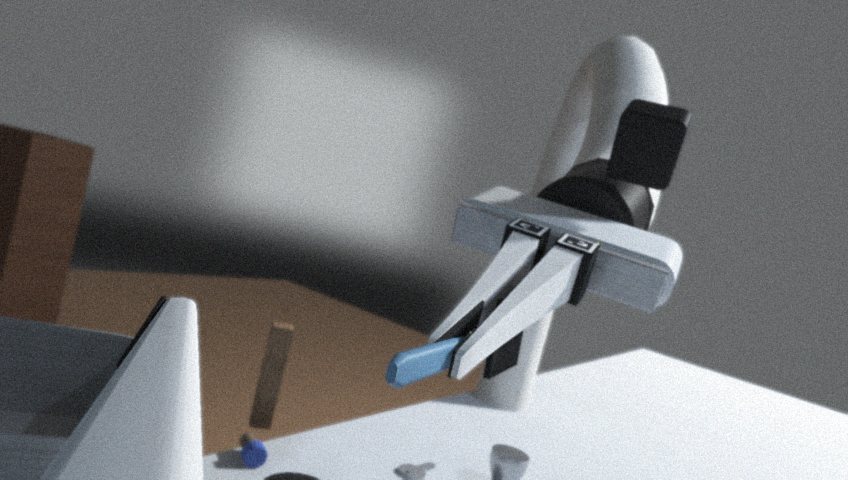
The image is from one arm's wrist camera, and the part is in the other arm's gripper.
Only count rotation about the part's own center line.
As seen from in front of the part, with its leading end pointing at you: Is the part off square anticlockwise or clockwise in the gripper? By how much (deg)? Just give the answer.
9° anticlockwise

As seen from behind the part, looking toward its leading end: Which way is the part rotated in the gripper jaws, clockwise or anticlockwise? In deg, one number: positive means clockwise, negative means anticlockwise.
9

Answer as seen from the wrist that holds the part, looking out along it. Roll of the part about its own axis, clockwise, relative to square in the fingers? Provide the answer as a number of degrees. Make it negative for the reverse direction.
9
